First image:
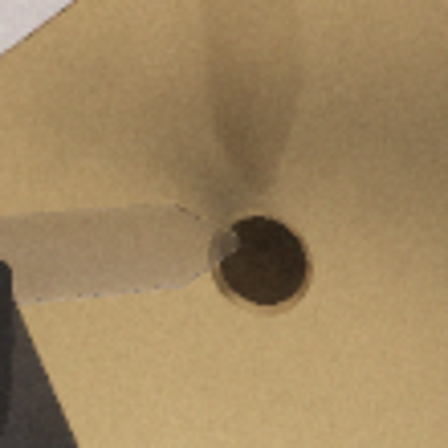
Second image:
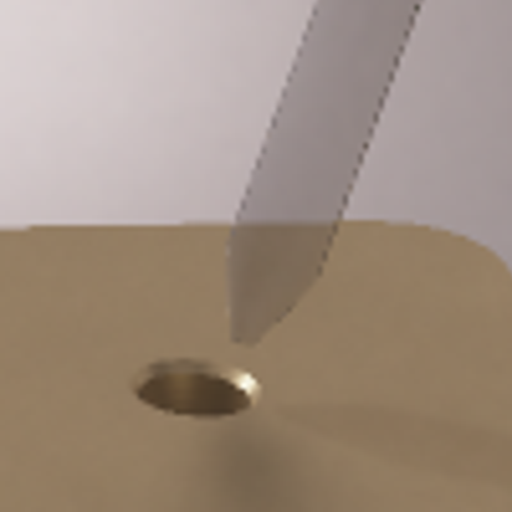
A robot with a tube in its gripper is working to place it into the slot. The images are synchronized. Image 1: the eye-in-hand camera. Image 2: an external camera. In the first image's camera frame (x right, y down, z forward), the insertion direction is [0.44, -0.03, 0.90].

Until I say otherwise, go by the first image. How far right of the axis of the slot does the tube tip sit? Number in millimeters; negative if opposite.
-1.9
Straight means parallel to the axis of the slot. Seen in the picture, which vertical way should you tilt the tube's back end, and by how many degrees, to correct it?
Down, 3°
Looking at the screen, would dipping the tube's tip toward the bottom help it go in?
No
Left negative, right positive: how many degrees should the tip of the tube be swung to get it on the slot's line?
-34°
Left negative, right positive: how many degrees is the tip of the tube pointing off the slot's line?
34°
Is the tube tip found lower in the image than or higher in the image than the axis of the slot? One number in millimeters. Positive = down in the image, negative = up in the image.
-3.3
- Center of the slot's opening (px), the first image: [259, 262]
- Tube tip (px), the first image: [231, 240]
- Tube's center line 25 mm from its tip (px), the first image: [36, 257]
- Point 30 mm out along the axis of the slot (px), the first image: [172, 343]
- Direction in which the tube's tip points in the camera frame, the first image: [0.87, 0.04, 0.50]
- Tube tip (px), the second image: [241, 344]
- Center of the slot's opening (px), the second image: [195, 387]
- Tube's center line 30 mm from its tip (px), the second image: [356, 35]
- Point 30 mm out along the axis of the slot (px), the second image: [223, 81]
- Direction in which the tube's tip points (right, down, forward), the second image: [-0.35, 0.93, -0.08]
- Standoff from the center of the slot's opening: 4.4 mm
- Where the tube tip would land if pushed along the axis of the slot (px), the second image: [237, 388]
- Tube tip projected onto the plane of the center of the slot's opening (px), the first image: [242, 231]
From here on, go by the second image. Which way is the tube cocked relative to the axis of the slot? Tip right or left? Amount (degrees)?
Left, 15°
